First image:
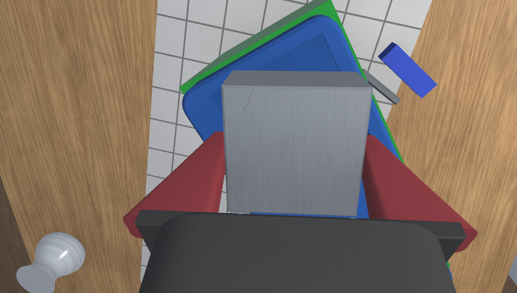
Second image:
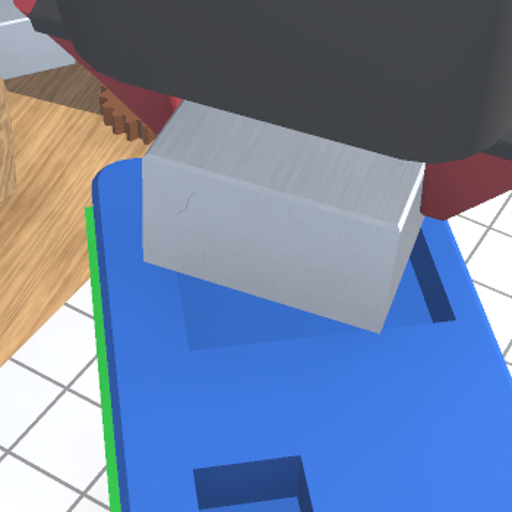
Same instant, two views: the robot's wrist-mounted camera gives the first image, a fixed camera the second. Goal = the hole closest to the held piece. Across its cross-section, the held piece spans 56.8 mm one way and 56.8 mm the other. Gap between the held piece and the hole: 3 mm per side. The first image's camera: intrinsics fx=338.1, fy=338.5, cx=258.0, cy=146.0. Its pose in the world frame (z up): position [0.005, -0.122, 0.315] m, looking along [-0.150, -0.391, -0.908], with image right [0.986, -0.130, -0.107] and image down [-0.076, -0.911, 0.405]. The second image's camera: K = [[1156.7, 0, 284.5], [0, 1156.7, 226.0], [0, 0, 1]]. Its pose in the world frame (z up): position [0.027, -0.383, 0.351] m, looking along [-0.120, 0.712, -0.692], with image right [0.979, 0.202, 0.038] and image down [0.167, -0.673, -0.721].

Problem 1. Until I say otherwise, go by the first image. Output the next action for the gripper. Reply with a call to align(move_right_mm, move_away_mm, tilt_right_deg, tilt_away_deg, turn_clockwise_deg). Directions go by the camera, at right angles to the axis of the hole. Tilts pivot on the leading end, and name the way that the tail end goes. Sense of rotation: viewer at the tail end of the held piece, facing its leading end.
align(0.0, -1.7, -2, 1, -29)
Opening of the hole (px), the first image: (292, 119)
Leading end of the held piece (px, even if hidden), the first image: (291, 128)
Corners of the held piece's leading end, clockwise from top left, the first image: (235, 71), (354, 73), (342, 179), (238, 175)
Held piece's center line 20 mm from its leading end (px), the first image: (292, 143)
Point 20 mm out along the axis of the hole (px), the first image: (291, 133)
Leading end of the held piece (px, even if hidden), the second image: (298, 220)
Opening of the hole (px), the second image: (299, 240)
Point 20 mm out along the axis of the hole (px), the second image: (303, 180)
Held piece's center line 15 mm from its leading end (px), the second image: (304, 173)
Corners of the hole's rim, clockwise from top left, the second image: (160, 169), (390, 148), (456, 320), (189, 351)
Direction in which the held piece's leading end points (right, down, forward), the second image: [-0.08, 0.72, 0.69]
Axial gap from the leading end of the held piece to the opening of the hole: 8.4 mm
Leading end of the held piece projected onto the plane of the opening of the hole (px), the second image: (297, 245)
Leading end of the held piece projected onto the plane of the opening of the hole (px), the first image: (292, 122)
